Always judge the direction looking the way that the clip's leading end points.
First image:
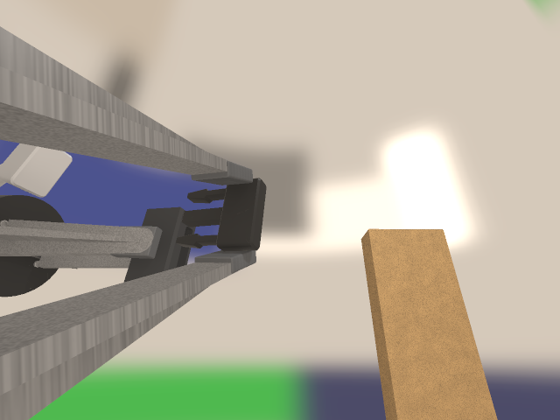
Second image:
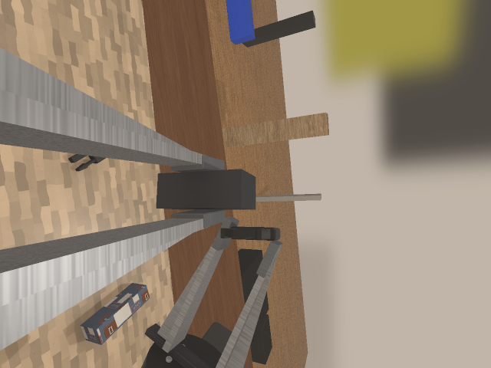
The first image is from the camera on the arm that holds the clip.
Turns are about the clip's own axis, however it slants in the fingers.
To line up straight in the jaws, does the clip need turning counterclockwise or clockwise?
counterclockwise

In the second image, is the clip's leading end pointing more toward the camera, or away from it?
toward
